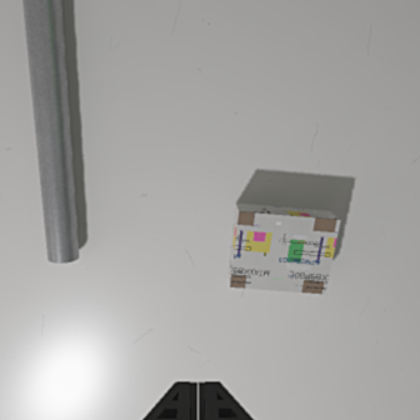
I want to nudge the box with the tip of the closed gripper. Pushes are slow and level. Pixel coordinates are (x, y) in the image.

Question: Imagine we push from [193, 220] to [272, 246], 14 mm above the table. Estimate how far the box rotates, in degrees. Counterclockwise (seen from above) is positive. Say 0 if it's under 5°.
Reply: 0
